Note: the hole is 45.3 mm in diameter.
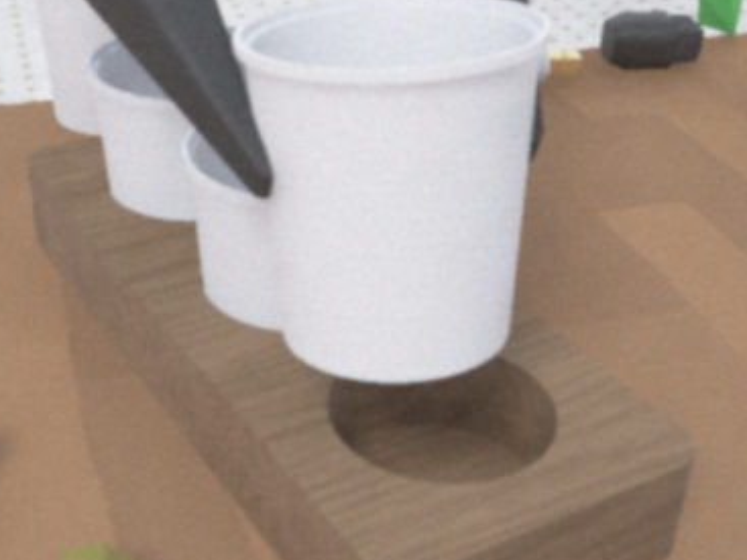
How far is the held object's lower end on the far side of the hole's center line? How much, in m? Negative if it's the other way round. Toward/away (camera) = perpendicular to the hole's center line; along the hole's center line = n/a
-0.006
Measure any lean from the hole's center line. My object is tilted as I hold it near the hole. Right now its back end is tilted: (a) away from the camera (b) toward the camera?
a
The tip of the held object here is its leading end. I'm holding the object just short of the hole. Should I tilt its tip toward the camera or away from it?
Away from the camera.
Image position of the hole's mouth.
(441, 407)
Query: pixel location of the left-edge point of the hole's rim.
(327, 397)
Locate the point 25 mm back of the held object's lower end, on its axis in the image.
(392, 199)
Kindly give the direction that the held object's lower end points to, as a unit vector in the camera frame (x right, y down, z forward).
[0.06, 0.90, 0.43]
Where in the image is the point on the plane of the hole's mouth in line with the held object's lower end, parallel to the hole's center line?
(388, 422)
